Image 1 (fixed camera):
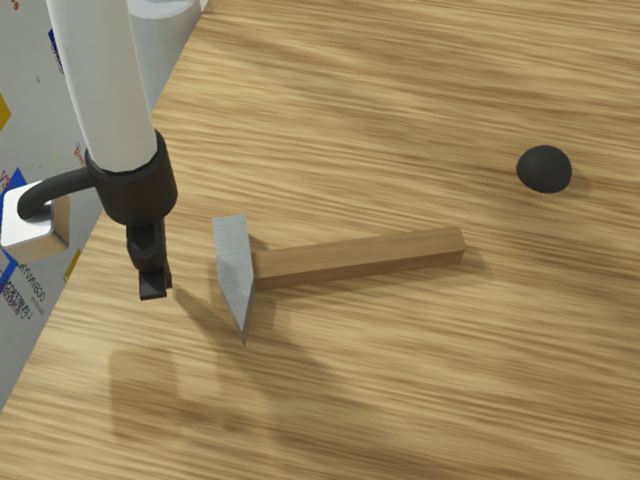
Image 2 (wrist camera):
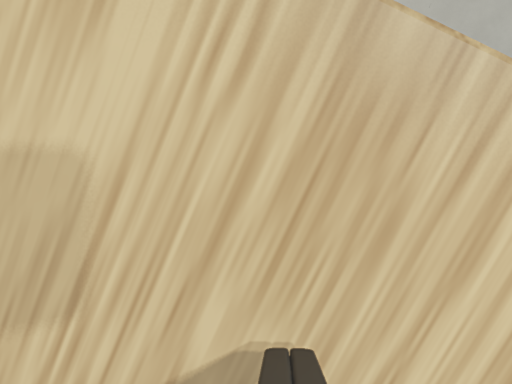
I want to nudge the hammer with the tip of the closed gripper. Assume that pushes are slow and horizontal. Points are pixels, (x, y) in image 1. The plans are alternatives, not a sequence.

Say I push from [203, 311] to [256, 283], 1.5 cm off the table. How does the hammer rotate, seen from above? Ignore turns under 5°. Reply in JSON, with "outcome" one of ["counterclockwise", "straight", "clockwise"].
{"outcome": "counterclockwise"}

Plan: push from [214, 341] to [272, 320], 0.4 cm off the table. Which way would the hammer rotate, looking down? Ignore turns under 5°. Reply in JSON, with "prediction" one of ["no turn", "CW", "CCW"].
{"prediction": "CCW"}

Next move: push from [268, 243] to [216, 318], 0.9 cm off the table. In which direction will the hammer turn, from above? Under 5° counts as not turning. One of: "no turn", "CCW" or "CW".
CW
